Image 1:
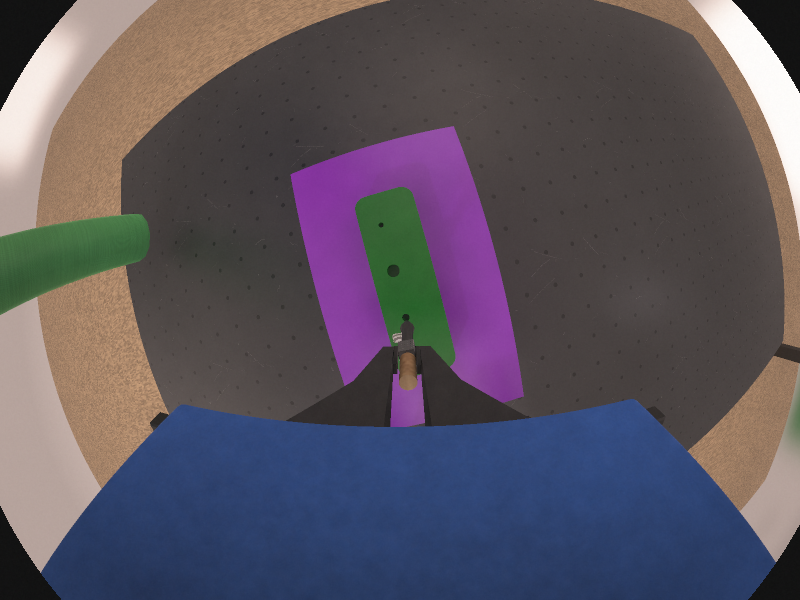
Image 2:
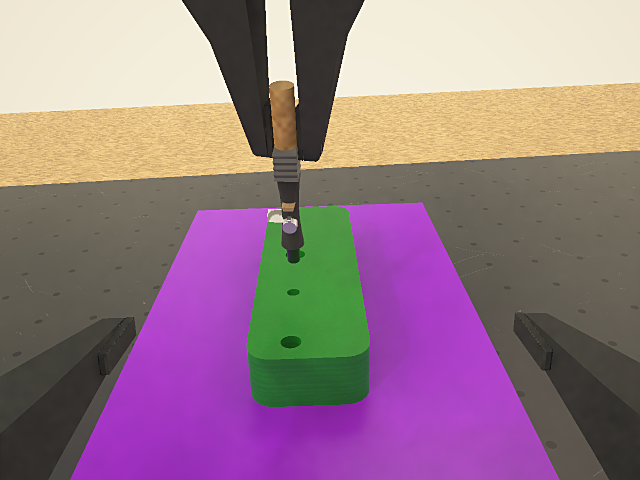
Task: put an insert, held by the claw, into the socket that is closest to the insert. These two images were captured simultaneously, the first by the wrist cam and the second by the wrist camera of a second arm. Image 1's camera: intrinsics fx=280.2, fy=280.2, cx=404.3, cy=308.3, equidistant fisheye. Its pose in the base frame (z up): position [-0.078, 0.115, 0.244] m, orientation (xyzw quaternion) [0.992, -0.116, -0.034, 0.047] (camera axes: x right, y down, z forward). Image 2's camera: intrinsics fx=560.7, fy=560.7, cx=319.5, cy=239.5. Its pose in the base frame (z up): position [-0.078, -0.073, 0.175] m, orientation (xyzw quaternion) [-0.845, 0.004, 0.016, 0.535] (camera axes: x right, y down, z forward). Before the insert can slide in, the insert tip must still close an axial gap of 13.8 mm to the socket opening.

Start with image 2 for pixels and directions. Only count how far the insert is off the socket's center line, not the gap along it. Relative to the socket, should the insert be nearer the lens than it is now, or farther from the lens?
Farther

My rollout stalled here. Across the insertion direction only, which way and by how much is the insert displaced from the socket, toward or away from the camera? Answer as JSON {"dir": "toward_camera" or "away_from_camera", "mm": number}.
{"dir": "toward_camera", "mm": 2}

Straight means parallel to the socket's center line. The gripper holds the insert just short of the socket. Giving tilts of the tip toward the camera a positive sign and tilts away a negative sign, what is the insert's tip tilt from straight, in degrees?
-12°

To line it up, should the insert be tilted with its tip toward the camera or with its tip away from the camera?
Tilt it 12° with its tip toward the camera.
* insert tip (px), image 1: (407, 323)
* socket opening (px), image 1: (405, 317)
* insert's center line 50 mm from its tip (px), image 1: (407, 368)
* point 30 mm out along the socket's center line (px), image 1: (402, 325)
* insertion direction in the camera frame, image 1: [0.06, -0.10, 0.99]
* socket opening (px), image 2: (293, 292)
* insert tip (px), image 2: (293, 259)
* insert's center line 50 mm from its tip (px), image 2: (284, 121)
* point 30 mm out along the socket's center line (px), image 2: (288, 212)
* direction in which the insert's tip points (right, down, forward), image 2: [0.03, 0.80, 0.61]
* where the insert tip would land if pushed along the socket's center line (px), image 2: (295, 295)
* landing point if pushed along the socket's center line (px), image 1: (408, 320)
